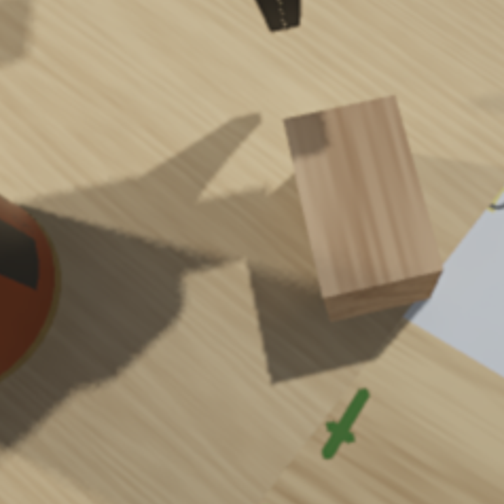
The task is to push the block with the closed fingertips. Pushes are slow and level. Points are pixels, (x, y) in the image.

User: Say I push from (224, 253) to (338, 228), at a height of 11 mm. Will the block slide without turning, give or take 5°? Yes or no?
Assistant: Yes
